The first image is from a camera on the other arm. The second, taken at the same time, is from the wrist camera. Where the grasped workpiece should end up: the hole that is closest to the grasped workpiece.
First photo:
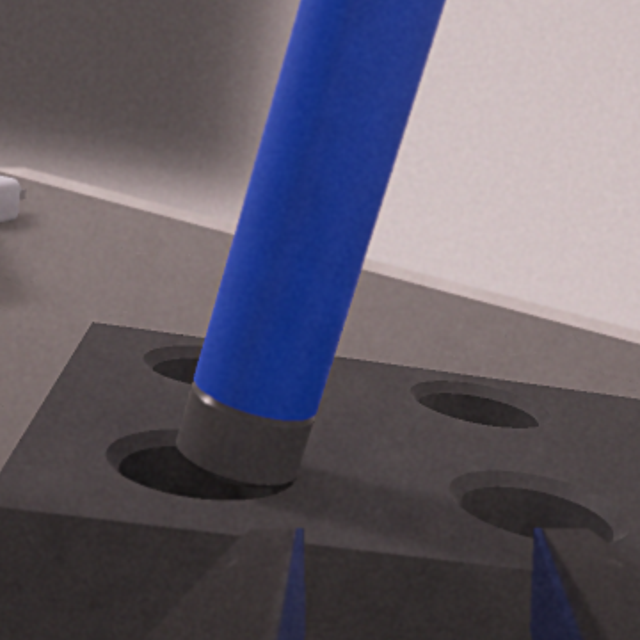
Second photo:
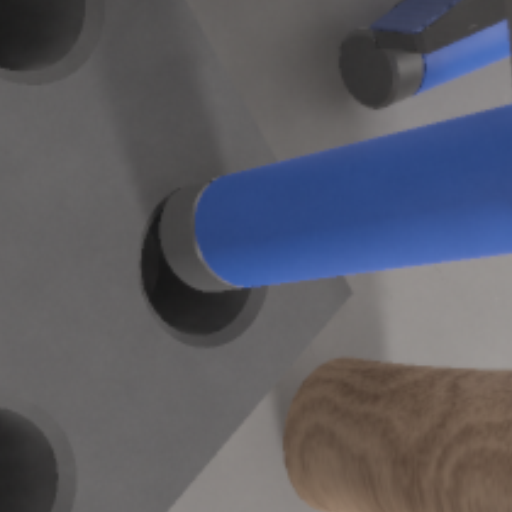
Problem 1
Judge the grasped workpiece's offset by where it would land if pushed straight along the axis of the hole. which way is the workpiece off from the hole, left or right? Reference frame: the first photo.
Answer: right
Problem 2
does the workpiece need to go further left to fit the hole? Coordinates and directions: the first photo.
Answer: yes
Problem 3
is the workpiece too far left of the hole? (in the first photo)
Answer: no
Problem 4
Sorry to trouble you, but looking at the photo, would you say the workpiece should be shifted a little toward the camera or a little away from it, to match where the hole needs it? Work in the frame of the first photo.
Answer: away
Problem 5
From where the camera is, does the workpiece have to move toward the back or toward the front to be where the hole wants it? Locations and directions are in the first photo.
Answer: back
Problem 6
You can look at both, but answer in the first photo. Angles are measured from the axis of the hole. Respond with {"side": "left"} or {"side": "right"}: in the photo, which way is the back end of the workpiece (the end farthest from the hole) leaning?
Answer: {"side": "right"}
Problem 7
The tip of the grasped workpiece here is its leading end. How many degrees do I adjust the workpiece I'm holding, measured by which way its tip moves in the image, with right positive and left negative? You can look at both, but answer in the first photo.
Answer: 7.7°
